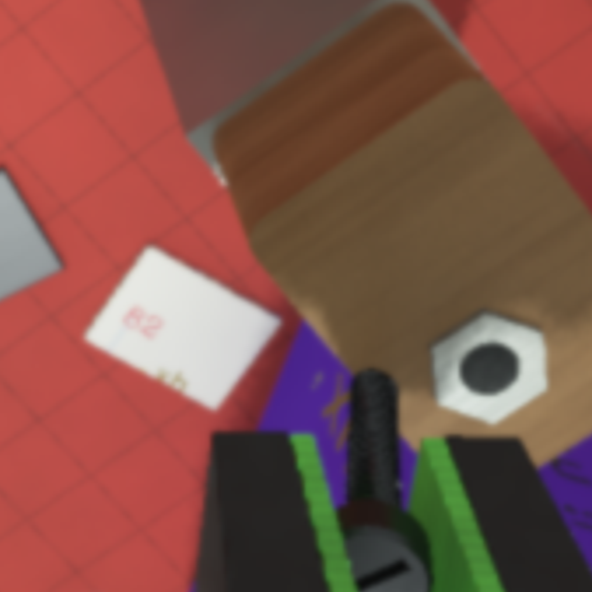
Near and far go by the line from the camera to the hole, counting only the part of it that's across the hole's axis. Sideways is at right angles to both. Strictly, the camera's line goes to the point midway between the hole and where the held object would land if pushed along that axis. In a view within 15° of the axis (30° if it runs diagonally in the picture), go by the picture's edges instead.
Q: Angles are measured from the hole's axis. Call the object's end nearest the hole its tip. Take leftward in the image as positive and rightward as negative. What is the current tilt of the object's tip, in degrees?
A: -12.9°
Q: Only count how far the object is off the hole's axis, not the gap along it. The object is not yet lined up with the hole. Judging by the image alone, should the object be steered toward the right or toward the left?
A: Toward the right
